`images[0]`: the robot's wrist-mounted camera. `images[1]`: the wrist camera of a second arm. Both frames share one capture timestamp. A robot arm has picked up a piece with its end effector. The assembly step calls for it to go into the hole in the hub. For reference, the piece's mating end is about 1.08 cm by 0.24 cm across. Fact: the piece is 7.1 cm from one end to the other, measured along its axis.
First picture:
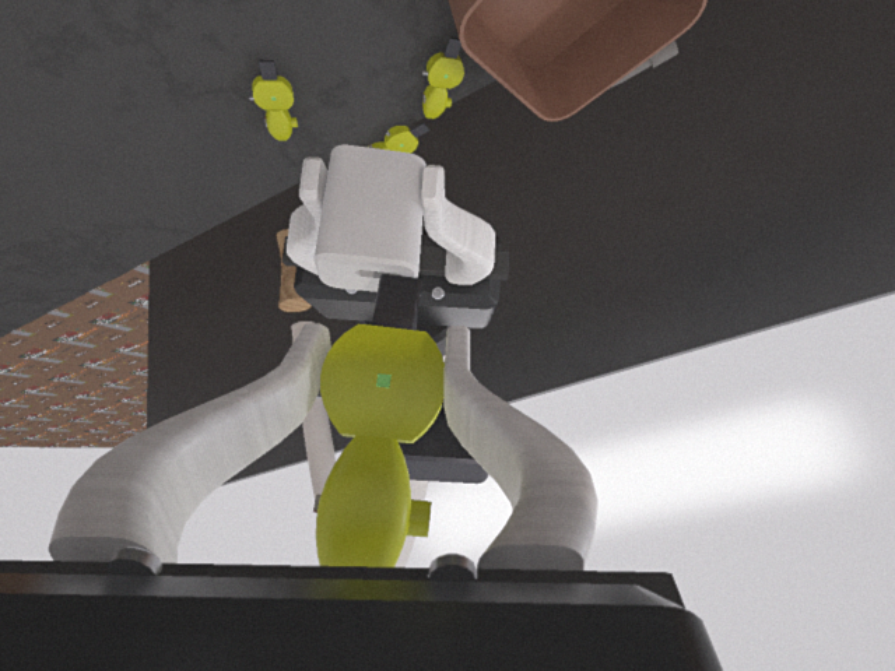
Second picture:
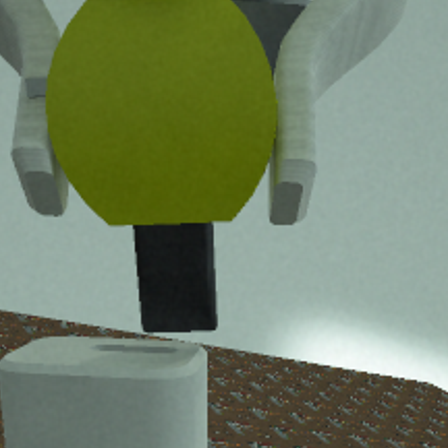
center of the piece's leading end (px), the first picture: [401, 277]
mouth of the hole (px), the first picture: [379, 275]
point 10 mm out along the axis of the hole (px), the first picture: [375, 310]
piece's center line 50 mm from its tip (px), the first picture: [370, 484]
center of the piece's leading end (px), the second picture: [179, 330]
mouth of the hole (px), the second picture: [133, 348]
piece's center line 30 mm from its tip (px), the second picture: [164, 94]
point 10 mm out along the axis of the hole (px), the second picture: [131, 275]
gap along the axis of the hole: 2 mm
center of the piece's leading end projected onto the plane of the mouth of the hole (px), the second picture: [180, 344]
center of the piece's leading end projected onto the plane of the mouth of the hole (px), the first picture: [402, 270]
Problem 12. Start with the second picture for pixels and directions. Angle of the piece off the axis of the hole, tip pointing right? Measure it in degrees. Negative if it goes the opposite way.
3
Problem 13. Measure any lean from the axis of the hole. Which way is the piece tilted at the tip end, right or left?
Right
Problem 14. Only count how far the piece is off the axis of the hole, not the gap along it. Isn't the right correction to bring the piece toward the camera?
Yes
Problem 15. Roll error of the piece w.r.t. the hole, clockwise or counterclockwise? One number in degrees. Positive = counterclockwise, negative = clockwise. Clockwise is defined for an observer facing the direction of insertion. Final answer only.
4
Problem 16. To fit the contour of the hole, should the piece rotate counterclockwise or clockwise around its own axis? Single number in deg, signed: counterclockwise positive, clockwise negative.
-4
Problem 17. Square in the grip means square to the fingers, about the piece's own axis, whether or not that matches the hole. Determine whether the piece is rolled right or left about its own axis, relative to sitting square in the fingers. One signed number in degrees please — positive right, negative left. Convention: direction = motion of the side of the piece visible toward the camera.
-5
